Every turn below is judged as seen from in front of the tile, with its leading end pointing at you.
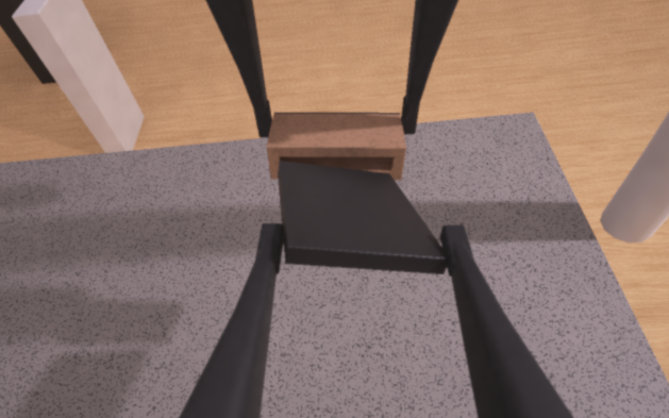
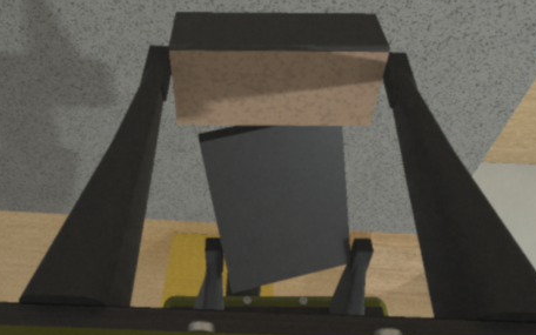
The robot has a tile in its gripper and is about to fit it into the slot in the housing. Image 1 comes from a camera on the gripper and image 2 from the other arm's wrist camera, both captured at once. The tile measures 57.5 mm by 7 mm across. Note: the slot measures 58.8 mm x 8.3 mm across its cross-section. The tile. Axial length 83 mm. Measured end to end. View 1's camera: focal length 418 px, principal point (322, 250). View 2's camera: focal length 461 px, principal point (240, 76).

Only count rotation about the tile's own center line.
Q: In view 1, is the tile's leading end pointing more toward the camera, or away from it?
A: away

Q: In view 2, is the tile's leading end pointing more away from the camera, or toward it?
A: toward

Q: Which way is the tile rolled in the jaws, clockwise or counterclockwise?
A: counterclockwise

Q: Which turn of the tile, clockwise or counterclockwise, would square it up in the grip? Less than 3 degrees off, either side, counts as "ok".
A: clockwise
